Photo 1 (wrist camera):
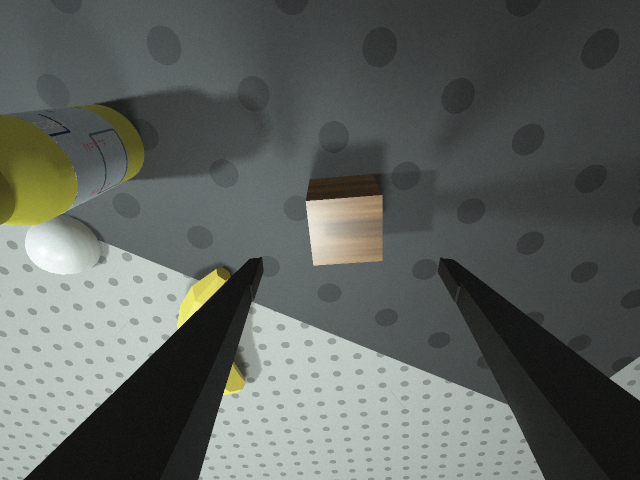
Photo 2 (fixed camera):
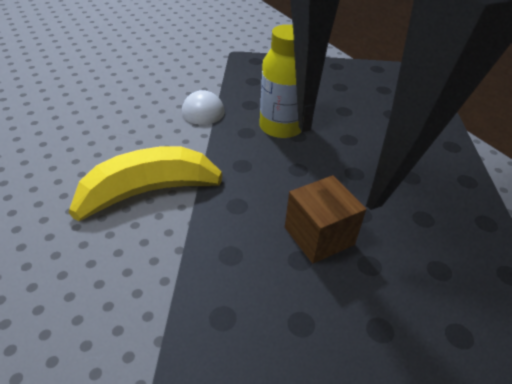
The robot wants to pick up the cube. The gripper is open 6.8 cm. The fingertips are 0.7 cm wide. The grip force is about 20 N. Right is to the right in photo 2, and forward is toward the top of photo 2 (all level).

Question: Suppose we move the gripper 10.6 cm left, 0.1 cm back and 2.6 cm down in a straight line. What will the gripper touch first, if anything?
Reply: Nothing
